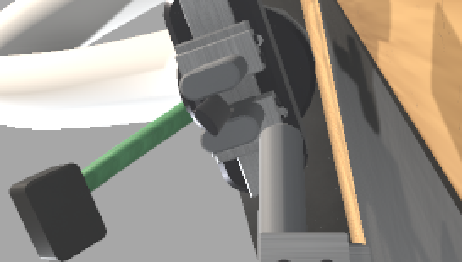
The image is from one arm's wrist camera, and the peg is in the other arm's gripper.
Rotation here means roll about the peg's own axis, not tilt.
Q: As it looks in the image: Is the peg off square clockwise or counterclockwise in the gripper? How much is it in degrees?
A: Counterclockwise, 22 degrees

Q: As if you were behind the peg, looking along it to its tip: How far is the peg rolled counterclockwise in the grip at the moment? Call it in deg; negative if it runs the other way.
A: -22

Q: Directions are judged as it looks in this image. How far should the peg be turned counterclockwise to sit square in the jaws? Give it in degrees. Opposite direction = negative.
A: -22

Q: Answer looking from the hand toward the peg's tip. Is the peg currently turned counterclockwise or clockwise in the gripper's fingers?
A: Clockwise

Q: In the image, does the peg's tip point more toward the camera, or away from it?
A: Toward
